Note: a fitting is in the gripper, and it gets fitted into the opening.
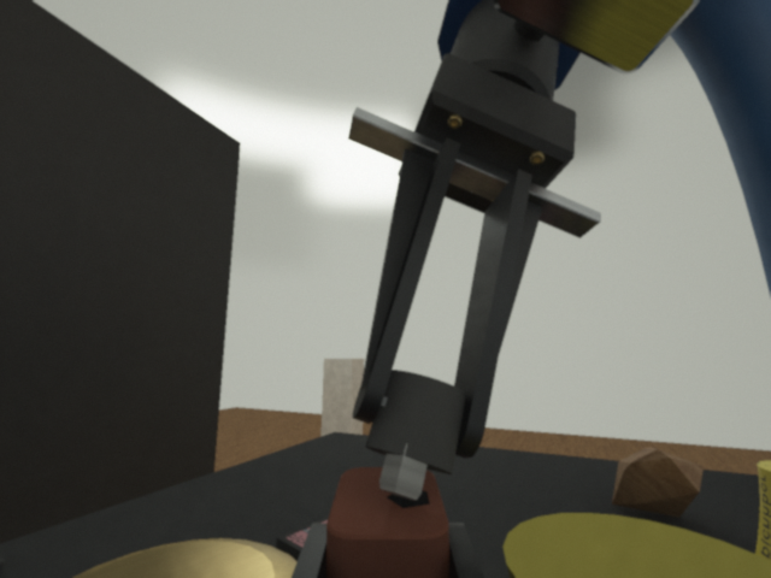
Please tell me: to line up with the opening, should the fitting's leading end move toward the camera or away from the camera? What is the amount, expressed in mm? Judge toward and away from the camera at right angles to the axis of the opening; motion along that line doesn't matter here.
Away, 4.5 mm
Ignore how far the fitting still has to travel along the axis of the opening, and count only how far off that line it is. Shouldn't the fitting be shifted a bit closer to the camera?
No
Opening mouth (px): [409, 497]
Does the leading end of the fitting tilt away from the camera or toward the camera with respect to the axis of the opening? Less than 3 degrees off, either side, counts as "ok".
Toward
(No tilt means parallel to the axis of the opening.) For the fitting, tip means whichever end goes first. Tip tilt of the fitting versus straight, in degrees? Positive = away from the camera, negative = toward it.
-28°
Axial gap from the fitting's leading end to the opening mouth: 2.6 mm
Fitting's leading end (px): [399, 495]
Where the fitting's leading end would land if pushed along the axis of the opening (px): [399, 505]
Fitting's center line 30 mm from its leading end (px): [426, 382]
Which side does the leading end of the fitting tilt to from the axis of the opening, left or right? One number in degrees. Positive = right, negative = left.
-15
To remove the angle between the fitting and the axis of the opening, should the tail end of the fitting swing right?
No
